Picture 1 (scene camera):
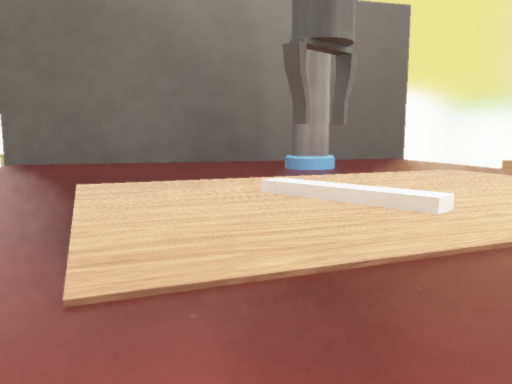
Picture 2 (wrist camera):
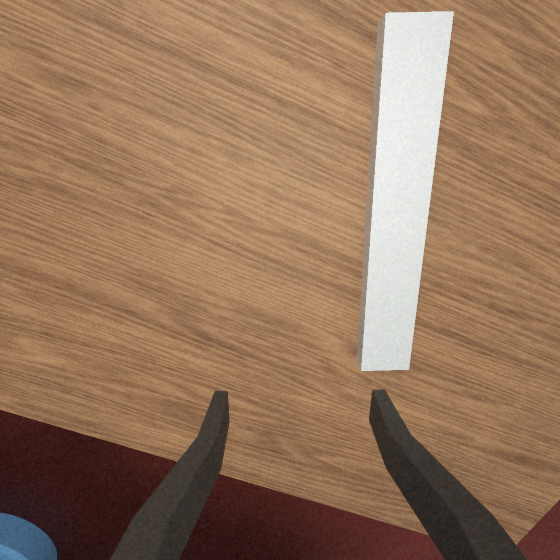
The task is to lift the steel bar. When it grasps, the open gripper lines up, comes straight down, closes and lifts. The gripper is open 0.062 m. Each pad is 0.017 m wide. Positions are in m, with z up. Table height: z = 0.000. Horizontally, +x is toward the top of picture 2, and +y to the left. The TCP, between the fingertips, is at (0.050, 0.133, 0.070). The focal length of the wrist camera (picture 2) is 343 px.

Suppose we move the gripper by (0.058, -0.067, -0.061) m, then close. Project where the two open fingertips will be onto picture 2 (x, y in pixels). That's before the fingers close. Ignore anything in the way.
(359, 242) and (472, 242)

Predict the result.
It's held firmly, and lifts cleanly.
